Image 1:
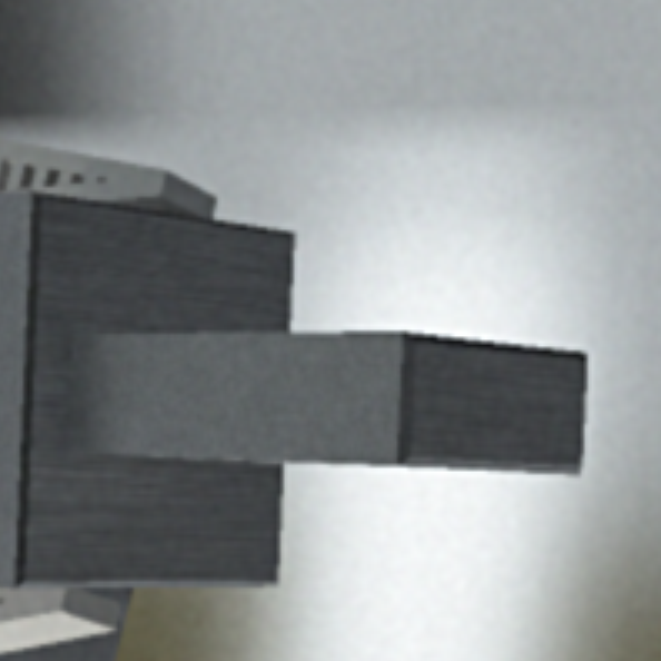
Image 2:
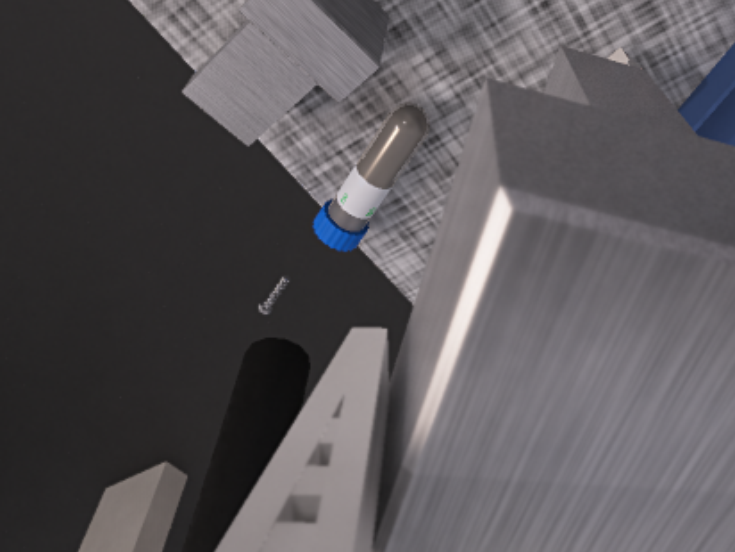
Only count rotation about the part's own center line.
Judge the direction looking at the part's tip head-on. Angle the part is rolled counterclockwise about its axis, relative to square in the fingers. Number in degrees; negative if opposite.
15
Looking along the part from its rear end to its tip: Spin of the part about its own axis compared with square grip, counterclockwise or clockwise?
clockwise
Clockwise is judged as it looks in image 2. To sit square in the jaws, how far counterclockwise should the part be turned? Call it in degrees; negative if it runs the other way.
15
